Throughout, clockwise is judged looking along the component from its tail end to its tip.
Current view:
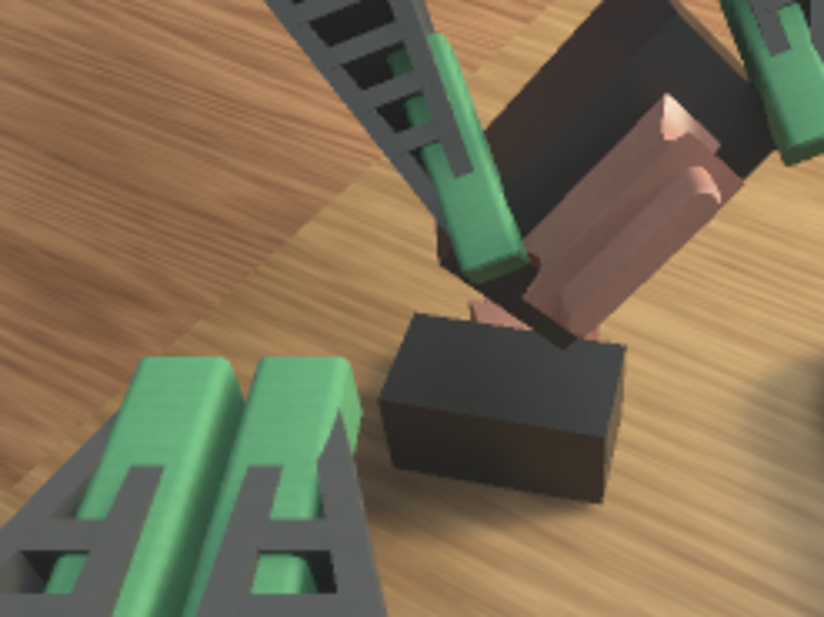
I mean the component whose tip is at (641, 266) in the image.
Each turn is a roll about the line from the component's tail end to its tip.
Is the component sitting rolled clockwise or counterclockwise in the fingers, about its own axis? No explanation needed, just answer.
clockwise
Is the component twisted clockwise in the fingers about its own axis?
yes
